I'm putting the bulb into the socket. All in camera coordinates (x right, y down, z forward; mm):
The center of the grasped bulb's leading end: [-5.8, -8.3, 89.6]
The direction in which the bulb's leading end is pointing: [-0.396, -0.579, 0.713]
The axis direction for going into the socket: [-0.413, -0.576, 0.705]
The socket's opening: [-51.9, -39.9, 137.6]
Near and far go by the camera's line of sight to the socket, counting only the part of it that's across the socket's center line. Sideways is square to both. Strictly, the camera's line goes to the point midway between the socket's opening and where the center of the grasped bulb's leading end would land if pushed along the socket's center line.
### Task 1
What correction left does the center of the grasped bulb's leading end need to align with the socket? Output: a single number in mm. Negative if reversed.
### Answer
19.3

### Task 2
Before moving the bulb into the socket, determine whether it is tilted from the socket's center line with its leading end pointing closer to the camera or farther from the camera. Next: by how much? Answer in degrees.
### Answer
0 degrees

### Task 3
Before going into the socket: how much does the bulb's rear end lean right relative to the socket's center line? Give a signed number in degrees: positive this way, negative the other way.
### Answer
-1
